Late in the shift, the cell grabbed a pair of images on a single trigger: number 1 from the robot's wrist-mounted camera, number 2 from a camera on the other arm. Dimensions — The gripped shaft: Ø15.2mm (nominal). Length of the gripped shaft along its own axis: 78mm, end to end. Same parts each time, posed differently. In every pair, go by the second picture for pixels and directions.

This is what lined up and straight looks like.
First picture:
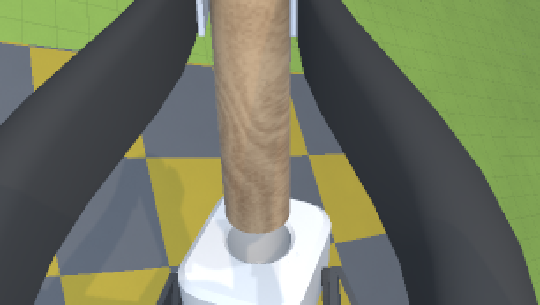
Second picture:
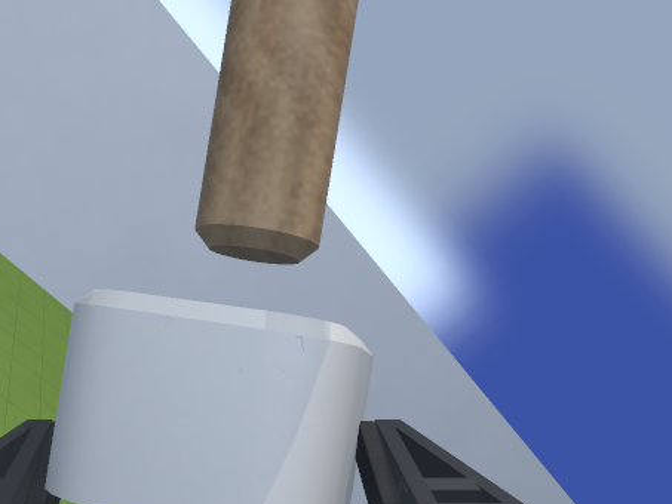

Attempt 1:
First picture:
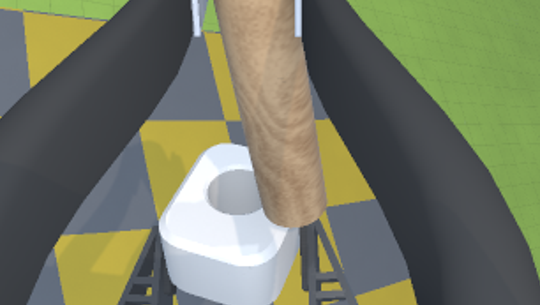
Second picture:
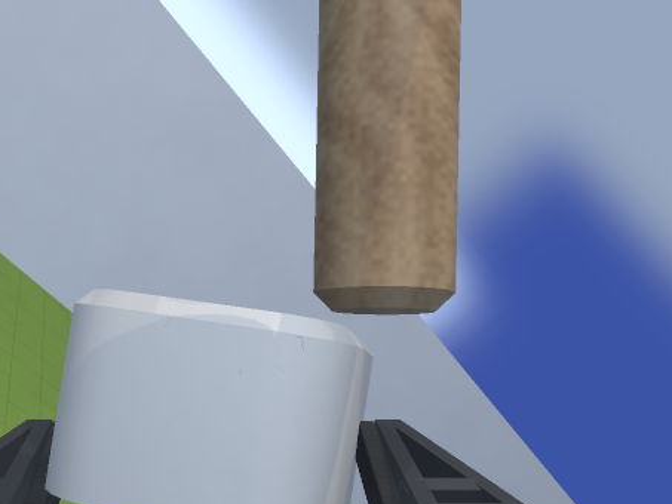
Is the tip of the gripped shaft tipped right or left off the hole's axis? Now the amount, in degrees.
Right, 8°
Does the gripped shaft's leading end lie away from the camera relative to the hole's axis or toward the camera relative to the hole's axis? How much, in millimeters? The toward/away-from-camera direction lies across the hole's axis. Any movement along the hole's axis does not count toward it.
Toward, 6.5 mm
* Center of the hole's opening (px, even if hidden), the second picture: (243, 319)
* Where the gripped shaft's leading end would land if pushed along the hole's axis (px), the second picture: (378, 336)
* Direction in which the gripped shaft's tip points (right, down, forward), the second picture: [-0.02, 1.00, -0.01]
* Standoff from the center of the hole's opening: 2.8 mm

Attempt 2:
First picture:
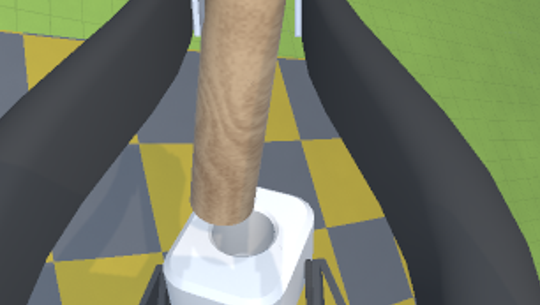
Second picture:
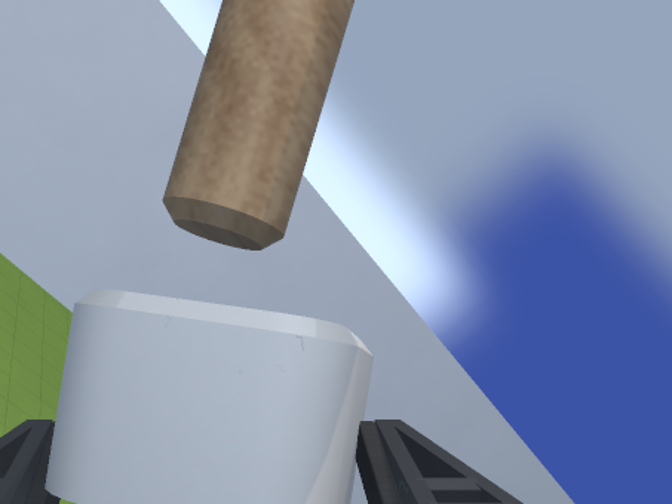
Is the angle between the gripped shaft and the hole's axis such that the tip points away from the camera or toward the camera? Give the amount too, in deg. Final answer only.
0°
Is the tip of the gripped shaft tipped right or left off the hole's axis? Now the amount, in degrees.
Left, 8°
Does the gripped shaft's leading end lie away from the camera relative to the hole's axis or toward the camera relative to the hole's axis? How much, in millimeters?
Toward, 1.0 mm
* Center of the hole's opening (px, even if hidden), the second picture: (243, 319)
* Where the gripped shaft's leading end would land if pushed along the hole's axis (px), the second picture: (205, 313)
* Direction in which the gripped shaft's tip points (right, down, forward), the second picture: [-0.29, 0.96, -0.01]
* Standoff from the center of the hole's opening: 9.4 mm

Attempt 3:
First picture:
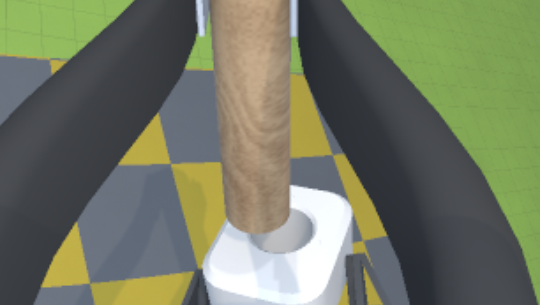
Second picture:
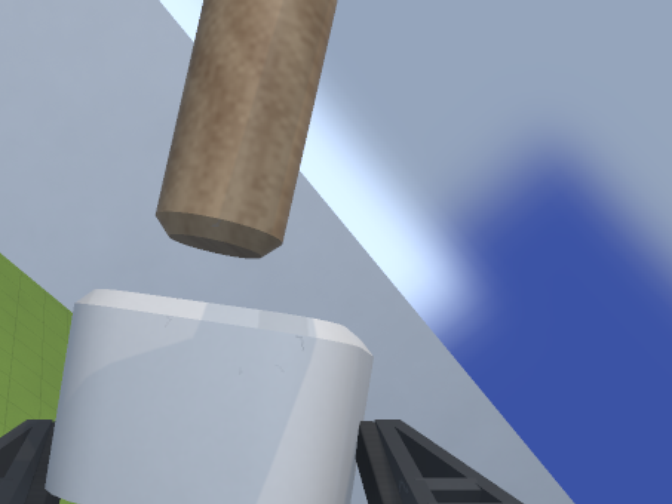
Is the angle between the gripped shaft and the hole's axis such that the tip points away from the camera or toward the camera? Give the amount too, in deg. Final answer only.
Away, 1°
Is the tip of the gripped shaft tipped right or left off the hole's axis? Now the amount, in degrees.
Left, 4°
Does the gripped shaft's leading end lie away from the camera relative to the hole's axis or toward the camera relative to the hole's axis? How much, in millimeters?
Toward, 3.3 mm
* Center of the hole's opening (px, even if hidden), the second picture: (243, 319)
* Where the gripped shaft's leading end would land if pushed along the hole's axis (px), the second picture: (204, 311)
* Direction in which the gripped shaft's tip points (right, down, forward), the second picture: [-0.22, 0.98, 0.01]
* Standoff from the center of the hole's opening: 7.7 mm
